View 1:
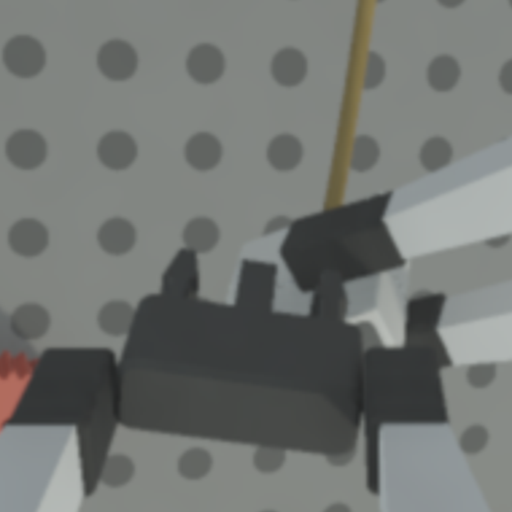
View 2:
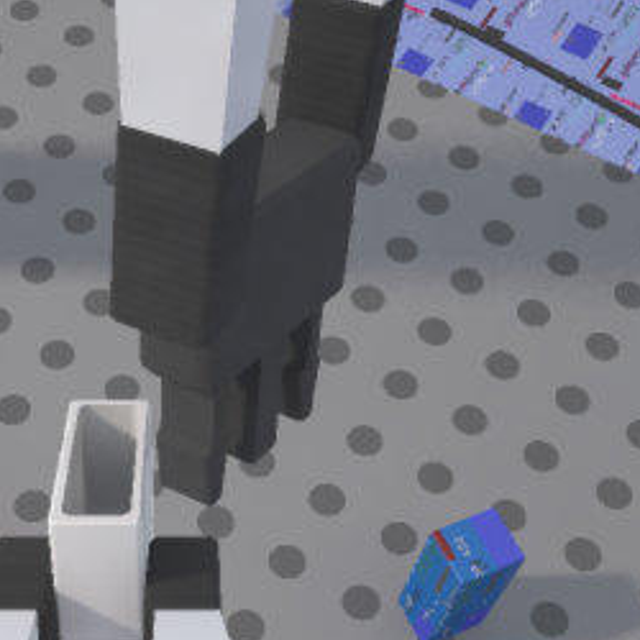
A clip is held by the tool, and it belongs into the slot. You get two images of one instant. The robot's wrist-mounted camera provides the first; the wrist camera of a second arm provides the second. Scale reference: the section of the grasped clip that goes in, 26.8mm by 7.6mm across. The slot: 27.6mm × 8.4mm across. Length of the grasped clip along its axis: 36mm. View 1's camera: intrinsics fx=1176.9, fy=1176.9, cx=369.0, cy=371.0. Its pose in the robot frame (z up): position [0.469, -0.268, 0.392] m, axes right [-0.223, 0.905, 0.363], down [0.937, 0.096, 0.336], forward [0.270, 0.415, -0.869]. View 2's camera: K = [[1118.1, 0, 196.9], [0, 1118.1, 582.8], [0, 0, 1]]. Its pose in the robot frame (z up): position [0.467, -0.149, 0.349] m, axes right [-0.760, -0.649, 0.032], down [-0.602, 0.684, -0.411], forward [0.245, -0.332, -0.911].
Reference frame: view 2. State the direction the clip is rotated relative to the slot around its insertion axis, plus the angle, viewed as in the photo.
clockwise, 34°

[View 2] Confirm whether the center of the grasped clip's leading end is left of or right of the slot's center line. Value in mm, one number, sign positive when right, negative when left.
17

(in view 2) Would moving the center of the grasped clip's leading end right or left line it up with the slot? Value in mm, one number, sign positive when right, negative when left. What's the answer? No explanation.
-17

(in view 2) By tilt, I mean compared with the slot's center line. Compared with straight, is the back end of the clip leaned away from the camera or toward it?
Toward the camera

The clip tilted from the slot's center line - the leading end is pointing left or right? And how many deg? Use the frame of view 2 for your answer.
2° left

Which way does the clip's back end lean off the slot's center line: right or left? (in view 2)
right

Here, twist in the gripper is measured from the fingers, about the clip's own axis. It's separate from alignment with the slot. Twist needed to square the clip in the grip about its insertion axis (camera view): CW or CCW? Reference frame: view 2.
CCW

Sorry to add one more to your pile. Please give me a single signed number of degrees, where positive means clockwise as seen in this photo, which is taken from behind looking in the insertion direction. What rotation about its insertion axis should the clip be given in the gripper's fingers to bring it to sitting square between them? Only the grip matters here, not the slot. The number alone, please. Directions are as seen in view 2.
-9

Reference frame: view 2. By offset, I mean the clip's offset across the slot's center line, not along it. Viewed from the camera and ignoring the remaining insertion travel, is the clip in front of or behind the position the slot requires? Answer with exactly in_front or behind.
in_front
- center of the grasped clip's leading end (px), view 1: (257, 282)
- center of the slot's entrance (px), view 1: (302, 365)
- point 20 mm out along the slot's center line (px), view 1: (286, 443)
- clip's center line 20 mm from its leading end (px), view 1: (247, 349)
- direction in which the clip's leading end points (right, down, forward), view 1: [-0.02, -0.52, 0.86]
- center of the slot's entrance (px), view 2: (103, 455)
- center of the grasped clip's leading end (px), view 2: (238, 447)
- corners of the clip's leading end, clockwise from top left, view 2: (158, 483), (262, 393), (311, 413), (210, 507)
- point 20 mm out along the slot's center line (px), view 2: (94, 307)
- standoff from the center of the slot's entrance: 2 mm
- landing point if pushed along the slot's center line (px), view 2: (238, 459)
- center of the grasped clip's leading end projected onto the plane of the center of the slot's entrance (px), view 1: (259, 276)

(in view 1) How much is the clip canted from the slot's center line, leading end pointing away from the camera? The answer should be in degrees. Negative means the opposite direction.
5
